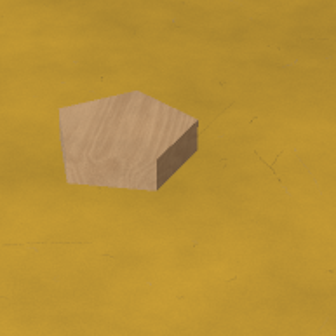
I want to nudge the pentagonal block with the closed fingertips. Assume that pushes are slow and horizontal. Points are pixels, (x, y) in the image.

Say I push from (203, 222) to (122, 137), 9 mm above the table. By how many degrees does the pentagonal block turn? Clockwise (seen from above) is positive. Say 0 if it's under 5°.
0
